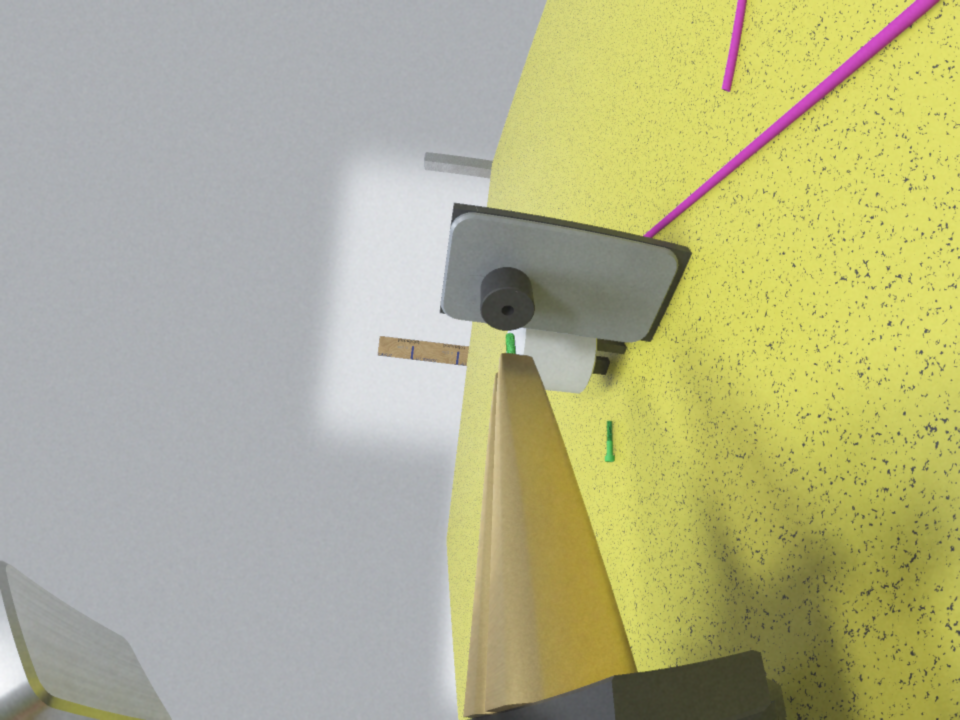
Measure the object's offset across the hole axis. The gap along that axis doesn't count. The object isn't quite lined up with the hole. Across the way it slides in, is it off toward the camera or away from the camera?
away
